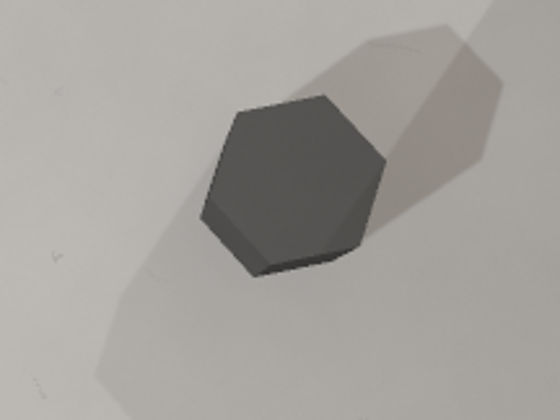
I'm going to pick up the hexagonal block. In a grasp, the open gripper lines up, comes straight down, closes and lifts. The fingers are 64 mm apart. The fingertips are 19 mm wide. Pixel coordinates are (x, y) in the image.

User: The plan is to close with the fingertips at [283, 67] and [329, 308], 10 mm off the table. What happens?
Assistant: It's held firmly, and lifts cleanly.
